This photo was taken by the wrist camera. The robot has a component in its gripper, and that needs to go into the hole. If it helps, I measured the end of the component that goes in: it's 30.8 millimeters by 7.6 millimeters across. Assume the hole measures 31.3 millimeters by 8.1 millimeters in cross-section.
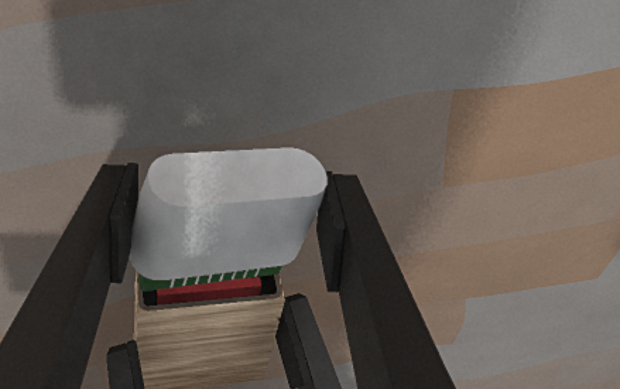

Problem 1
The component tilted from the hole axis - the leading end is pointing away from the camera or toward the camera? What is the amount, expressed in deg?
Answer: toward, 1°

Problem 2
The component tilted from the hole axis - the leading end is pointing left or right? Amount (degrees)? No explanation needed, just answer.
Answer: left, 7°

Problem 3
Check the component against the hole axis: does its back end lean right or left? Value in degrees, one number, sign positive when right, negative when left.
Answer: +7

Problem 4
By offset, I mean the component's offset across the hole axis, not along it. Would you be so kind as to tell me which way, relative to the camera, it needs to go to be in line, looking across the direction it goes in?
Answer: Away from the camera

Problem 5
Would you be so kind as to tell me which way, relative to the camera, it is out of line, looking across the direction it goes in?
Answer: Toward the camera

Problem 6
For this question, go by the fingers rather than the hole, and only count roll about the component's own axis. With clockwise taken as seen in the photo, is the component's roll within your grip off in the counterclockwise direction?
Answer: Yes

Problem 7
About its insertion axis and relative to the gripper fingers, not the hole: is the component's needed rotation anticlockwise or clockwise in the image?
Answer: clockwise

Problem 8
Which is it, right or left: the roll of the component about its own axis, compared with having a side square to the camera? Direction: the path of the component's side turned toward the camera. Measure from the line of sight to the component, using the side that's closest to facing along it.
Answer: right

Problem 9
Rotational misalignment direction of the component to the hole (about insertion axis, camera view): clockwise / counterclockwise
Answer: counterclockwise

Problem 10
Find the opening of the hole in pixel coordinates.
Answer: (209, 284)

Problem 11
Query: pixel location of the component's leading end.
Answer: (209, 266)

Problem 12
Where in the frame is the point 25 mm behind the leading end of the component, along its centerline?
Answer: (236, 189)

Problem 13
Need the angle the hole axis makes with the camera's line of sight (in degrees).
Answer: 33°

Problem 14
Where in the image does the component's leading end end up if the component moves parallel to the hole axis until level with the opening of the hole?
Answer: (203, 307)

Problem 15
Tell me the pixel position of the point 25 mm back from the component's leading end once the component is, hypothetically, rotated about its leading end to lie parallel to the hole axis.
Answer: (220, 188)

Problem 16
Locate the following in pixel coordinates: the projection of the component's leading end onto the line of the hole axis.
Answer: (215, 243)

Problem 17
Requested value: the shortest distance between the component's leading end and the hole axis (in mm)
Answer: 6.1 mm
